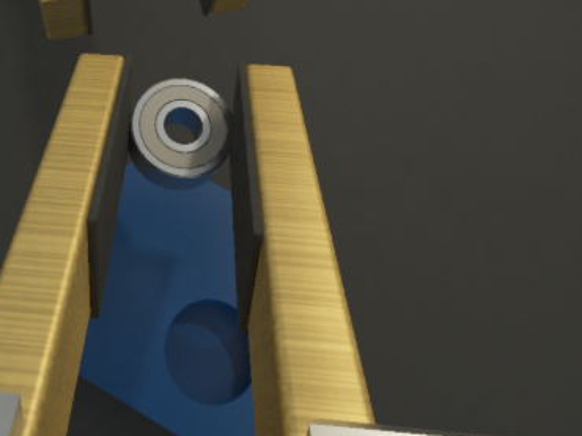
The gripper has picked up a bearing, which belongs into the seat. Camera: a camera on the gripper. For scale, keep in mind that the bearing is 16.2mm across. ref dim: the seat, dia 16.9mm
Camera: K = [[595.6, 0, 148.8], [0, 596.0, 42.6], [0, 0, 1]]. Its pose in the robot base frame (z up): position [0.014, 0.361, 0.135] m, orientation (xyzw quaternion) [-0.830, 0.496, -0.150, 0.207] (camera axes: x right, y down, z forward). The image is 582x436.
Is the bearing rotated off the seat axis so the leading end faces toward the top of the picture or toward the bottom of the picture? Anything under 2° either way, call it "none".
none
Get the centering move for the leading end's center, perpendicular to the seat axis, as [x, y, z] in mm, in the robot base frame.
[-22.4, -20.5, 0.0]
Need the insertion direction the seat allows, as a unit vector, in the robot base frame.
[0.00, 0.00, -1.00]
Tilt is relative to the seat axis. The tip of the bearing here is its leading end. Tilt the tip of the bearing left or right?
Right
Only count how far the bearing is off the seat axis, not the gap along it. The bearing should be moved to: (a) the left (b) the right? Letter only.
b
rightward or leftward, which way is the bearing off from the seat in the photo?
leftward
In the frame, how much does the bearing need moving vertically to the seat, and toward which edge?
29 mm, toward the bottom edge
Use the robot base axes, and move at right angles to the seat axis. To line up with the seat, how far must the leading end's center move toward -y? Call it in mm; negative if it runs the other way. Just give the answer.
+21
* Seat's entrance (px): (211,350)
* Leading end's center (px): (176,141)
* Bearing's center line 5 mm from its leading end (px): (181,130)
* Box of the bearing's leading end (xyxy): [127, 95, 225, 190]
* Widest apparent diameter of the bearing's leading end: 100 px
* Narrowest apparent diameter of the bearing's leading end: 92 px
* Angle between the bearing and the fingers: 59°
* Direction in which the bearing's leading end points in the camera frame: [-0.11, 0.48, 0.87]
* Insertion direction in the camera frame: [-0.04, 0.49, 0.87]
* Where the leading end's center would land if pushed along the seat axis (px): (165,186)
